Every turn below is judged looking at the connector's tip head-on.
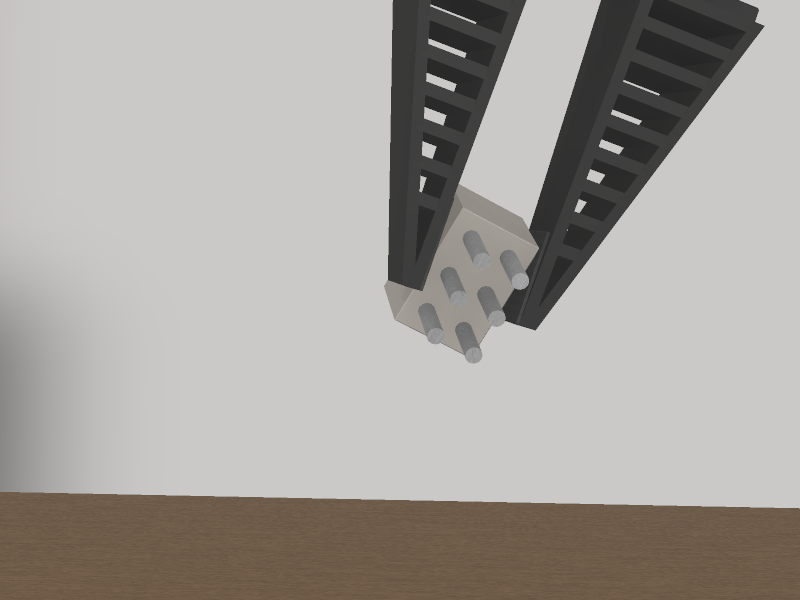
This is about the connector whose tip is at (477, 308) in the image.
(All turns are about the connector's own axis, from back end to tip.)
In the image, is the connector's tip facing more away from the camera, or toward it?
Toward

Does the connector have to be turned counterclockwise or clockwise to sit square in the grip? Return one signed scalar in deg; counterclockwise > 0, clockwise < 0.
8
